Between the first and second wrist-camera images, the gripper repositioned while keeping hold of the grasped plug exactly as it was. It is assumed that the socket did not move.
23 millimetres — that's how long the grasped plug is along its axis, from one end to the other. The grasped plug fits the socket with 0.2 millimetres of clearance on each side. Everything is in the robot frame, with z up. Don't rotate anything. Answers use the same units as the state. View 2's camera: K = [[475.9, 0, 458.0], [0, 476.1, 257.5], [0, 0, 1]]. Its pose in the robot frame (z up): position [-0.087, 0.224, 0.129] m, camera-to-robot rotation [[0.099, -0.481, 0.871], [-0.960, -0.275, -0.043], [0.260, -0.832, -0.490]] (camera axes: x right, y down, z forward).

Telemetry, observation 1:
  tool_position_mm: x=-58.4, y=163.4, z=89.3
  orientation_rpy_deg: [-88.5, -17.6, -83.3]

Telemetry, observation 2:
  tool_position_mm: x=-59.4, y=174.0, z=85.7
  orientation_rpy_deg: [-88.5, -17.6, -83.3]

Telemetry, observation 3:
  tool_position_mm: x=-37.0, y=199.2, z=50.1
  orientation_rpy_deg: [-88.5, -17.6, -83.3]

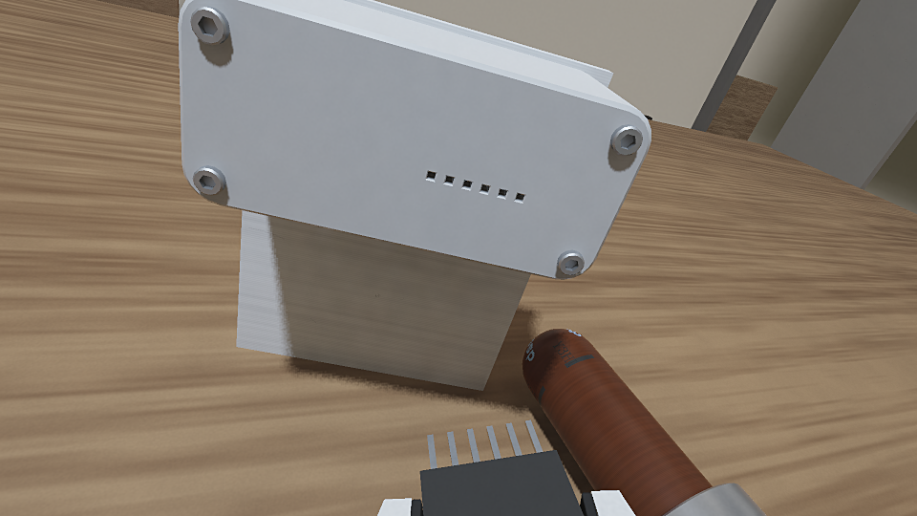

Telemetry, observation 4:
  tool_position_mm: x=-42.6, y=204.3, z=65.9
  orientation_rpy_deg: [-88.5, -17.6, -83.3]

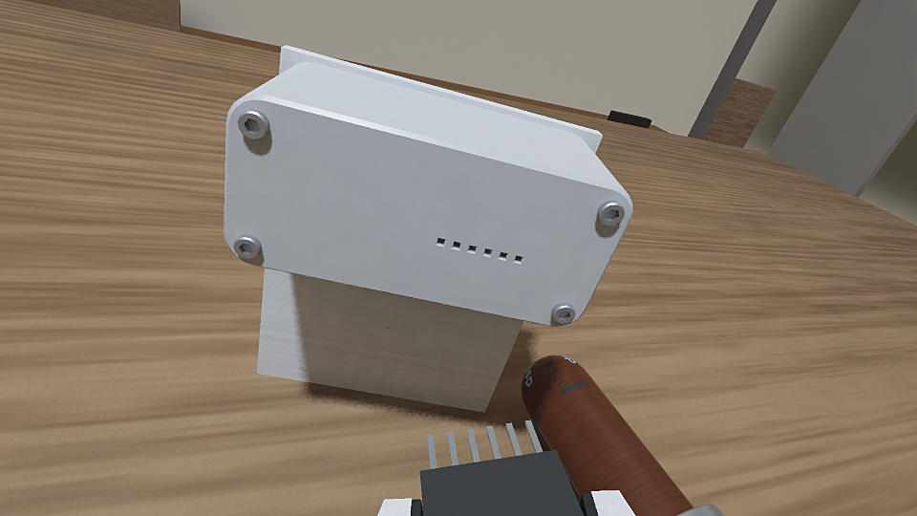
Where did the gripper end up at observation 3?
x=-37.0, y=199.2, z=50.1
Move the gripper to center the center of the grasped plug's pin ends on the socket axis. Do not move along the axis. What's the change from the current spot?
x=-0.4, y=3.0, z=17.4
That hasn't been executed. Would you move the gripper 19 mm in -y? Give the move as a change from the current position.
x=0.0, y=-19.0, z=0.0
